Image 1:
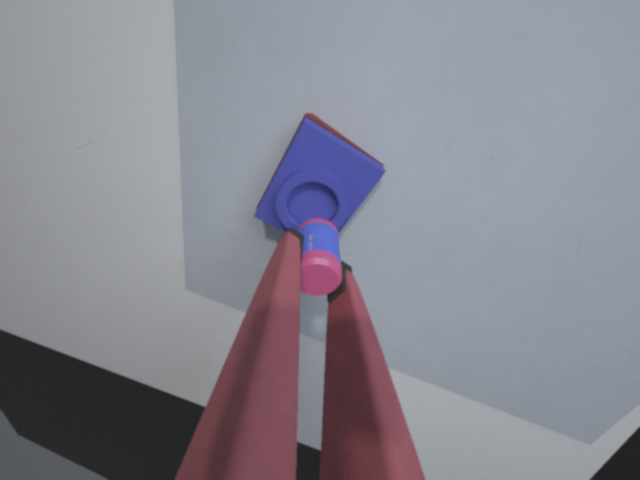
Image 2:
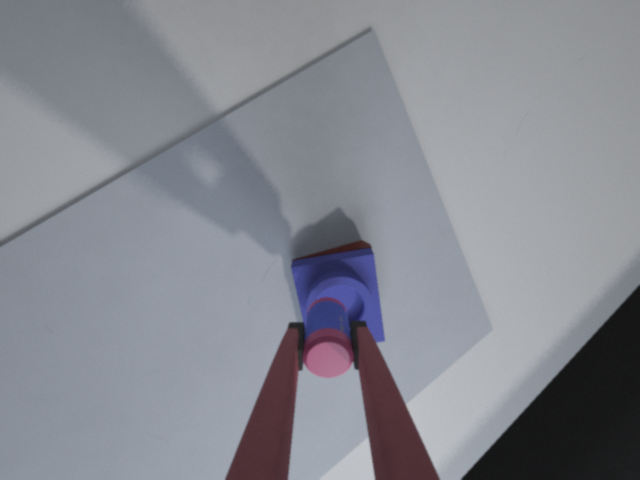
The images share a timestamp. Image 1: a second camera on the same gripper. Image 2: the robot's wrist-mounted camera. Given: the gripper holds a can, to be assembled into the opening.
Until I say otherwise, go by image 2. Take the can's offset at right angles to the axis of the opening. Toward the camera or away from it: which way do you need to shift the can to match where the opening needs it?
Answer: Away

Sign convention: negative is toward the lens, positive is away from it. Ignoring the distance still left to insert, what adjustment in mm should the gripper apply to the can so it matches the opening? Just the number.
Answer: 6

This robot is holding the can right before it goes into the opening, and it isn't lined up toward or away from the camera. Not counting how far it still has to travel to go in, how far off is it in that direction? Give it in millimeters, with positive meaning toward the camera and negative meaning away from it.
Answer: +6 mm

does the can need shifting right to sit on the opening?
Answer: yes
